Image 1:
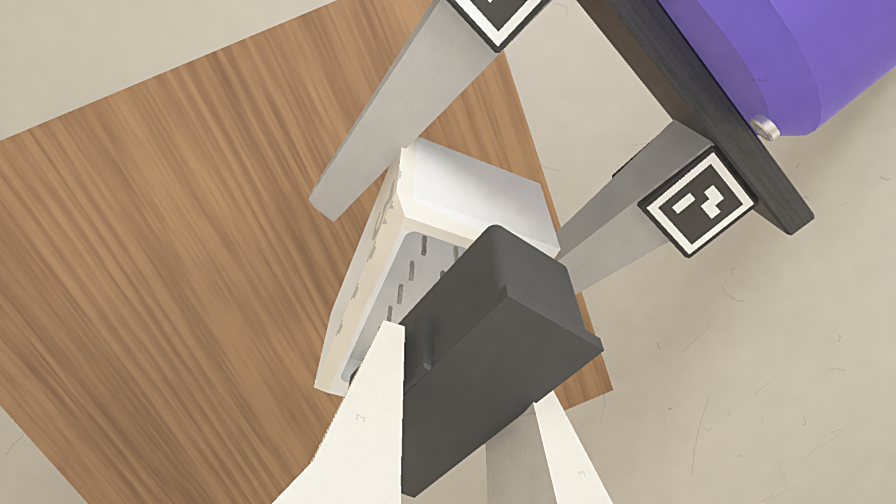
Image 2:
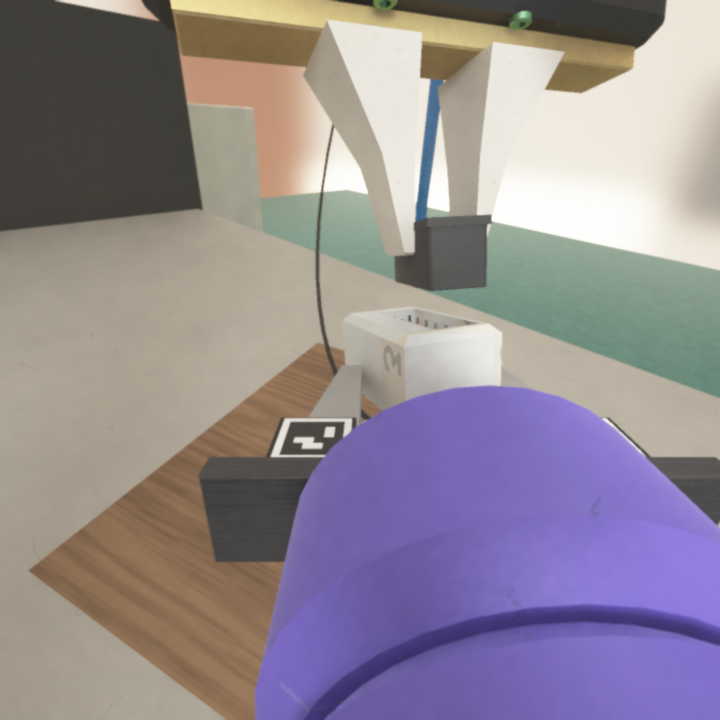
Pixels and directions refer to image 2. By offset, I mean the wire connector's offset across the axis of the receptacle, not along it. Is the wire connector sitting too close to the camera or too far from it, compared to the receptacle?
Too close
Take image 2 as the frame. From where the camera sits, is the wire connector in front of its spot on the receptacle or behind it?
in front
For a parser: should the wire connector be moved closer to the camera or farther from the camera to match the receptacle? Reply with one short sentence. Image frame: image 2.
It should be moved farther from the camera.
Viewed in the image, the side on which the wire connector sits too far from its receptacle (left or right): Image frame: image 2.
Right
